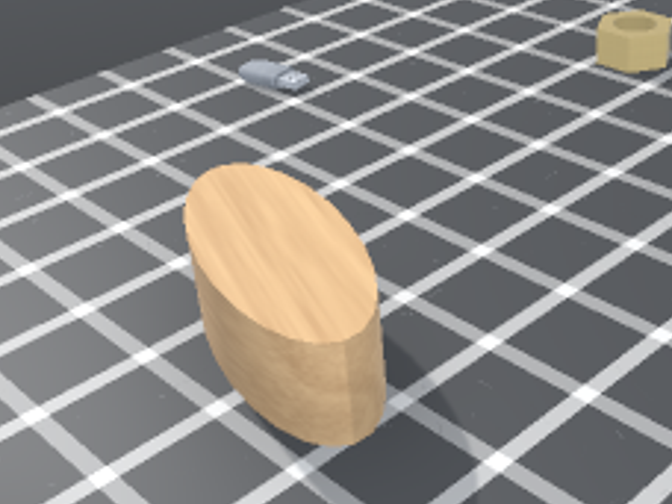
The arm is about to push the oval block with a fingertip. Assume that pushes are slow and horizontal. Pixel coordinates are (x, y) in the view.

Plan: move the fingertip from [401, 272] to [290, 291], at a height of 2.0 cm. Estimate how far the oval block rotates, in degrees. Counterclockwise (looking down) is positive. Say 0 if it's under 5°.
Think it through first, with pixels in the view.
In the view, it goes mostly left.
The center of mass is at [281, 290].
The push's line passes through the center of mass.
Pushing left, through the center of mass, slides it with almost no turn.
Answer: 0
